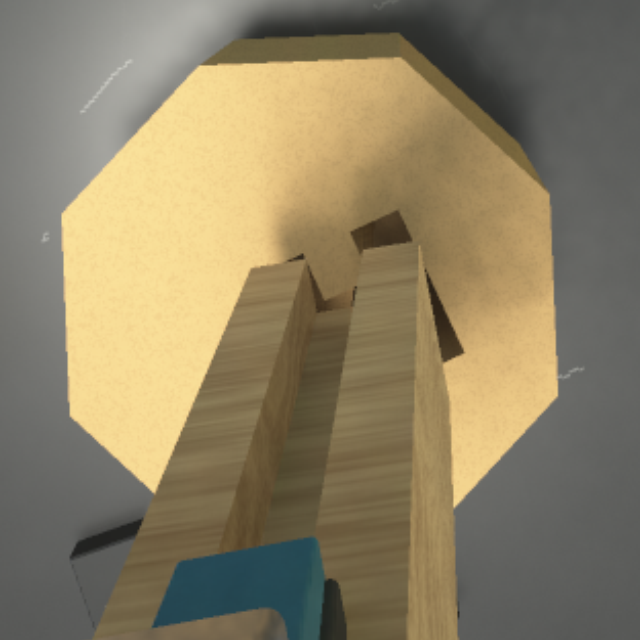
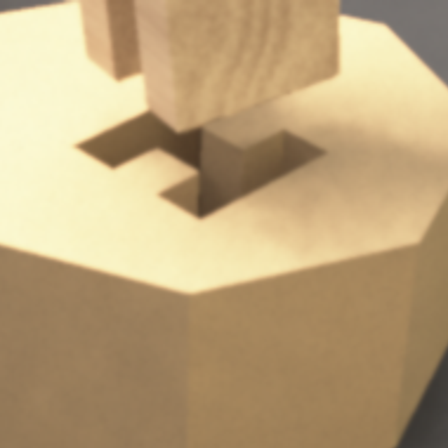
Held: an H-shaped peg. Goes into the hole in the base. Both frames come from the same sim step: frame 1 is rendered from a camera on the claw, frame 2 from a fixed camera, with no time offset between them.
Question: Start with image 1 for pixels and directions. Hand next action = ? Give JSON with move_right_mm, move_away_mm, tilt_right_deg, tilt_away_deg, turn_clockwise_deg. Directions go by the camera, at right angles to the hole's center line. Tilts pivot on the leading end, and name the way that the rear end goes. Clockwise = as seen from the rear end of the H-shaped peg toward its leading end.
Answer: {"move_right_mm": 1.6, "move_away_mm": 2.7, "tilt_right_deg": 2, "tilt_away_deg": -5, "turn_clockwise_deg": -14}
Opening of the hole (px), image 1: (359, 314)
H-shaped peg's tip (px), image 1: (351, 332)
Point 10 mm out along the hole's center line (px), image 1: (358, 331)
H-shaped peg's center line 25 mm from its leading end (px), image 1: (340, 395)
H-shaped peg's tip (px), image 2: (212, 70)
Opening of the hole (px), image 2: (200, 149)
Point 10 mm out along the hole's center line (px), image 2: (201, 106)
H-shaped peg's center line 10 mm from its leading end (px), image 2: (208, 25)
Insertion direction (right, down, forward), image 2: [-0.04, 0.72, 0.70]
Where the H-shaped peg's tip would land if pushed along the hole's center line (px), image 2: (210, 143)
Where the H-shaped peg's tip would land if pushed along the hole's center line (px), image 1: (353, 303)

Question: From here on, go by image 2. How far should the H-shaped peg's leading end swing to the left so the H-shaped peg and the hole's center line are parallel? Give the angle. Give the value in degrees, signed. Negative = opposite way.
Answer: 6

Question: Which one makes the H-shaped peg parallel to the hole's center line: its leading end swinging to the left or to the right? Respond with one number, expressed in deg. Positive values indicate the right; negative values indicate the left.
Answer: -6
